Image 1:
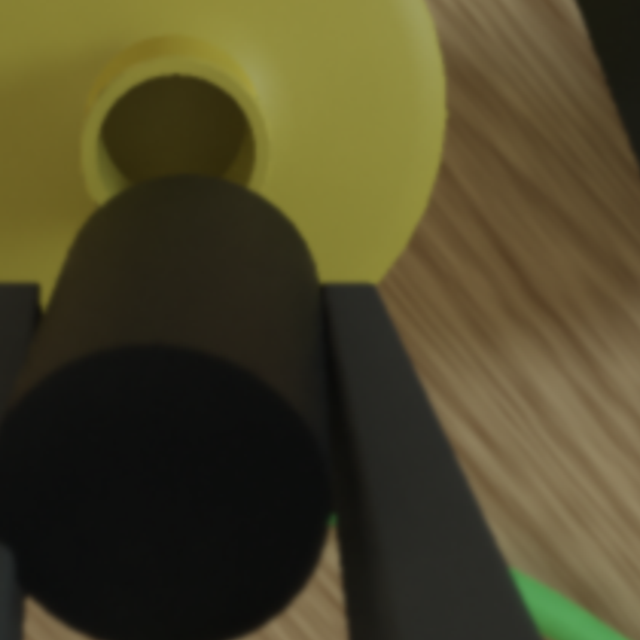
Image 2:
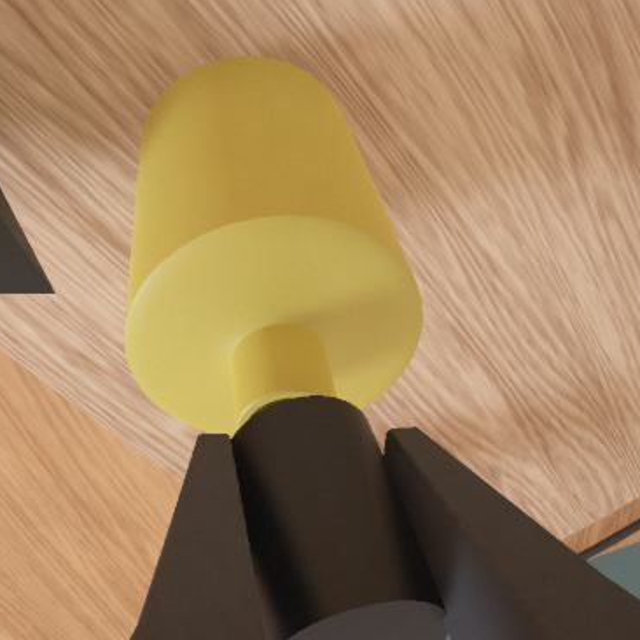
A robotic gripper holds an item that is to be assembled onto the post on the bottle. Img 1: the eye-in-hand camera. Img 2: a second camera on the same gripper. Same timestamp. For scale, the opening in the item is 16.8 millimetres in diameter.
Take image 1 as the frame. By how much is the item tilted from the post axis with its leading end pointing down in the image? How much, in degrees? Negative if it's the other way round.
-6

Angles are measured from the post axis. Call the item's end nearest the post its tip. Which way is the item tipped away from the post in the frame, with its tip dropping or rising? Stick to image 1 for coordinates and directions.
rising

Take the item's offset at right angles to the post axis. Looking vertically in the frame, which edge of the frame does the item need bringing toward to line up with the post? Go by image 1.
The top edge
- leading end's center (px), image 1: (189, 297)
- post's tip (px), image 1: (175, 153)
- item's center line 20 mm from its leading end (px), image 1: (170, 414)
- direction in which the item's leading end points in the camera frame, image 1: [0.09, -0.29, 0.95]
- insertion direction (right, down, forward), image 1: [0.00, -0.19, 0.98]
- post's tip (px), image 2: (288, 426)
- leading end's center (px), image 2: (298, 450)
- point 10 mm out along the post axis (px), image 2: (296, 478)
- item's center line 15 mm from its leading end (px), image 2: (325, 537)
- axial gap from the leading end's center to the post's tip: 11.8 mm
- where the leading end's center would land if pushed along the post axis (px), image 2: (289, 386)
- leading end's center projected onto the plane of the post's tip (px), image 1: (186, 257)
